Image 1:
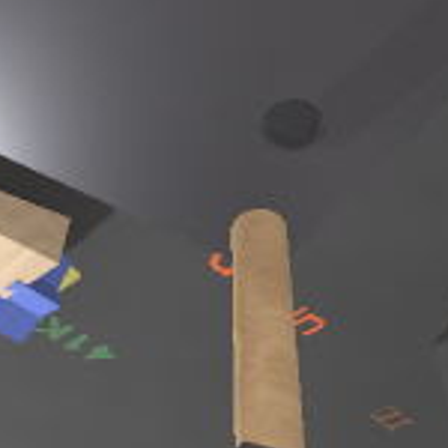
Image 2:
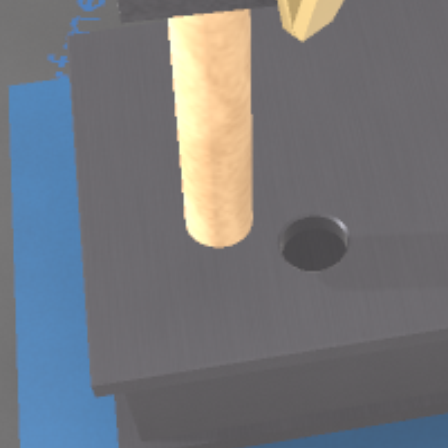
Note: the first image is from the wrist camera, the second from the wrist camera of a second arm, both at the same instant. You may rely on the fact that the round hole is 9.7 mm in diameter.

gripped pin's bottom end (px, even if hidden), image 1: [259, 227]
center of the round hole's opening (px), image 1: [293, 126]
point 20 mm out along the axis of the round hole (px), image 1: [293, 215]
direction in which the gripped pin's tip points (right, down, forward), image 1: [-0.07, -0.79, 0.61]
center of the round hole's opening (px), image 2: [313, 241]
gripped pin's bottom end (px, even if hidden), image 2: [219, 222]
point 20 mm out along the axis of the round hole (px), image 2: [307, 153]
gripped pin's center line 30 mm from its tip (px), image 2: [211, 70]
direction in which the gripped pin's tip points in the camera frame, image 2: [-0.06, 0.55, 0.83]
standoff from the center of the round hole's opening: 10.8 mm
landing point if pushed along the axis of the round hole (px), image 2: [227, 267]
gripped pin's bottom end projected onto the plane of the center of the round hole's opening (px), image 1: [260, 182]
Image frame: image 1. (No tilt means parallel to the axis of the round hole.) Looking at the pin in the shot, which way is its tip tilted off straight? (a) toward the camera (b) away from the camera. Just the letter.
b
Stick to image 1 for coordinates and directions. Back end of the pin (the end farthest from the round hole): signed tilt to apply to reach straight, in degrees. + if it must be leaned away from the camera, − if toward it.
3°
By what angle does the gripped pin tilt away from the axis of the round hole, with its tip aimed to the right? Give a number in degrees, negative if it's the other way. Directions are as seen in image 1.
-4
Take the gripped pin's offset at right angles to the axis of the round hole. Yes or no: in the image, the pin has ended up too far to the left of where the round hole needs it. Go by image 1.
Yes
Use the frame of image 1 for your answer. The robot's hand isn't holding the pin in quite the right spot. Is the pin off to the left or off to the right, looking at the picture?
It's off to the left.
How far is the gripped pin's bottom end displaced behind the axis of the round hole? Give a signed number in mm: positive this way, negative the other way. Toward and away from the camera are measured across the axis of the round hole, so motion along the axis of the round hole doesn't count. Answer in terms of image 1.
11.9
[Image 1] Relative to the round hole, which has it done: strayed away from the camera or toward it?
away
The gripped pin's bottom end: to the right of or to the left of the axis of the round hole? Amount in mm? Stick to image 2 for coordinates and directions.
left, 12.7 mm
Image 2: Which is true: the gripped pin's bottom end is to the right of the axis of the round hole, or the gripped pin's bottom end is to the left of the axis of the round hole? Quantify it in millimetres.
left, 12.7 mm
